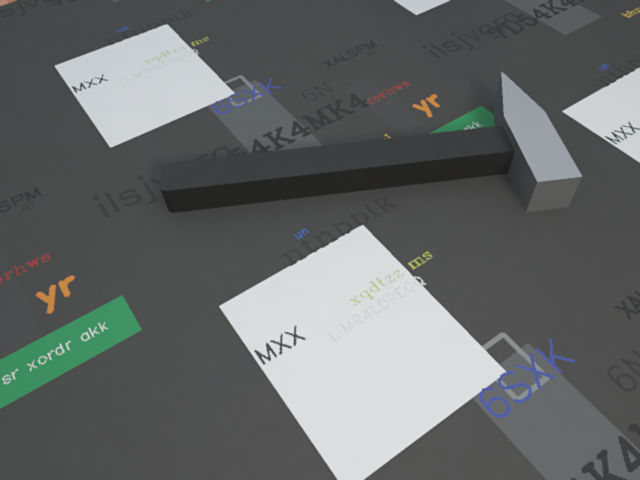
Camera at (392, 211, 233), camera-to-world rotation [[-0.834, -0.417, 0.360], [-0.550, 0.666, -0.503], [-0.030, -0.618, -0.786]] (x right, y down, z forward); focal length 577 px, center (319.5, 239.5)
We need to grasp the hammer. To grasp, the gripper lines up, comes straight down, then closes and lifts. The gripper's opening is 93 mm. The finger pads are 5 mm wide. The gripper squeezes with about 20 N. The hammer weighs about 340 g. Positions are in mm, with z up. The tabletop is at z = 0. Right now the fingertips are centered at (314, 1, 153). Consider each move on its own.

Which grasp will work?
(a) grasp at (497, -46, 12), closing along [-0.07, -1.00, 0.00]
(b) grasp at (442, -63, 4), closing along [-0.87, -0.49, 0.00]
(b)
